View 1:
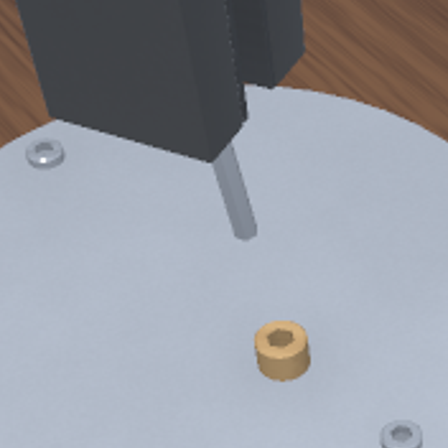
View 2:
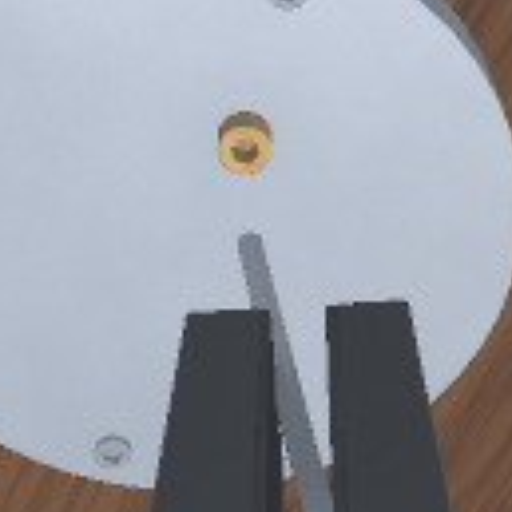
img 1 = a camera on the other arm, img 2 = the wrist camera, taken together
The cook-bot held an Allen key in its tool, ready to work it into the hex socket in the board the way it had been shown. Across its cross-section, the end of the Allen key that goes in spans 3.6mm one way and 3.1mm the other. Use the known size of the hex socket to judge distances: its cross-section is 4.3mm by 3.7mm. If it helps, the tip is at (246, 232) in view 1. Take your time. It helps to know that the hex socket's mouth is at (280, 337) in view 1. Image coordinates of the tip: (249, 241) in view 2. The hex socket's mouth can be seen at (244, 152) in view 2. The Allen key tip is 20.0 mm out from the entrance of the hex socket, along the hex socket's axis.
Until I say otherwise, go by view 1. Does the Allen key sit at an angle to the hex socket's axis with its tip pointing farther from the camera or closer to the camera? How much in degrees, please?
farther, 6°
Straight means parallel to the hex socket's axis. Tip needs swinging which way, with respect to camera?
Toward the camera.
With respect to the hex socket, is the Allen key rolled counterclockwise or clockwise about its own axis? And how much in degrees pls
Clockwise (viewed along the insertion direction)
Can't tell exactly from this view: somewhere between 29° clockwise and 6° counterclockwise. A closer look or another angle would help.
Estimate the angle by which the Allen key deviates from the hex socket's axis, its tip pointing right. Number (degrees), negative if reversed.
+5
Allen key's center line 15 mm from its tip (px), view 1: (222, 156)
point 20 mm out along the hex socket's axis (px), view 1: (264, 236)
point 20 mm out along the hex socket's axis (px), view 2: (244, 224)
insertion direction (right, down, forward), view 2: [-0.10, -0.50, 0.86]
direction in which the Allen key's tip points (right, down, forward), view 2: [-0.23, -0.51, 0.83]
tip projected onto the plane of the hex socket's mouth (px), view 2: (249, 168)
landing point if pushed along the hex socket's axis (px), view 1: (263, 333)
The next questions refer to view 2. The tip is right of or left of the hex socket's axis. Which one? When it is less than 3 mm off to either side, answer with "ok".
ok
